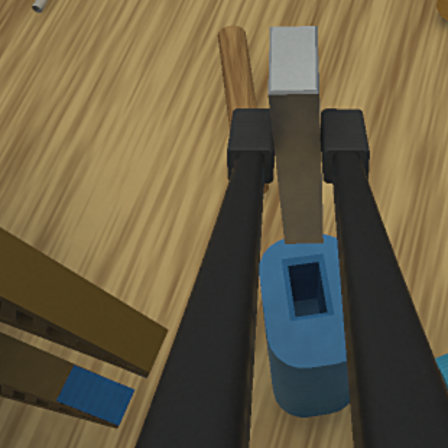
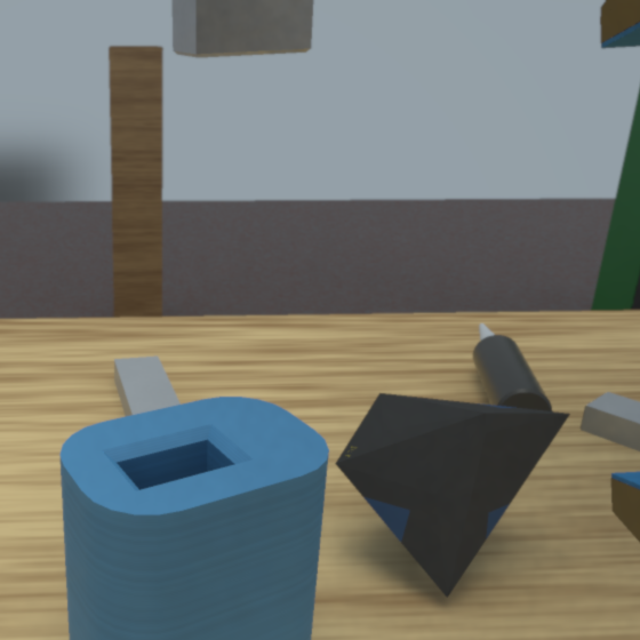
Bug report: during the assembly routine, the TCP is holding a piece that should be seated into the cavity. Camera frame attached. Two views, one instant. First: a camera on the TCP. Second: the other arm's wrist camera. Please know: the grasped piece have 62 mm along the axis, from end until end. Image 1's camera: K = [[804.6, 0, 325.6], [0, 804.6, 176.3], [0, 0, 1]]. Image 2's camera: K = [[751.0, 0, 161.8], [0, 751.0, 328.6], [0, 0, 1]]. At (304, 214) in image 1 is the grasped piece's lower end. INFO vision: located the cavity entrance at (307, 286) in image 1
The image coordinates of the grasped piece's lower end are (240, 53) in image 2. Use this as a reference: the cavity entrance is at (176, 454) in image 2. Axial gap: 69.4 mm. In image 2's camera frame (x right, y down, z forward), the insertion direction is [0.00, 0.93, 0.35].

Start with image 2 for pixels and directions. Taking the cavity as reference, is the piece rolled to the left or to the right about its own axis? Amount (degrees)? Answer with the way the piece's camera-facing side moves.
8 degrees left
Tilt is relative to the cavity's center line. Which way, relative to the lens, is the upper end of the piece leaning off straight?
Toward the lens
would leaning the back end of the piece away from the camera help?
yes
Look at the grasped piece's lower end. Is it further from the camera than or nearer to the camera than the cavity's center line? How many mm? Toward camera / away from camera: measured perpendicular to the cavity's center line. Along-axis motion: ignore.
2 mm further
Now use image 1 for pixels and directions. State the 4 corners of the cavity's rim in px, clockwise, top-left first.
(287, 263), (318, 259), (327, 310), (295, 315)
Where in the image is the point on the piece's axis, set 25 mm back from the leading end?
(300, 161)
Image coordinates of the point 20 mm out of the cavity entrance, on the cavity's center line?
(307, 262)
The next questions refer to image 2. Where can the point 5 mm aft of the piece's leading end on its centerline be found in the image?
(241, 18)
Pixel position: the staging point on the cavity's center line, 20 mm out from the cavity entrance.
(178, 354)
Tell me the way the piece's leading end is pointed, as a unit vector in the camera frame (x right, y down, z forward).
[0.03, 0.92, 0.40]
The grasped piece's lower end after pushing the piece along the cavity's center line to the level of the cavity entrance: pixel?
(225, 450)
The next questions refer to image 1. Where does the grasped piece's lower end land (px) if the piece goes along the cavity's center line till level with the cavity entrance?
(303, 311)
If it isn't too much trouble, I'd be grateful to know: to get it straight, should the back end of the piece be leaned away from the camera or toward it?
Toward
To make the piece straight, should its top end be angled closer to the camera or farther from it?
It should be angled closer to the camera.
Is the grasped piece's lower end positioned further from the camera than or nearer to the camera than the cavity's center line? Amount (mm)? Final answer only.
9 mm nearer
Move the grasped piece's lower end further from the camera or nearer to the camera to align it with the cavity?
Further
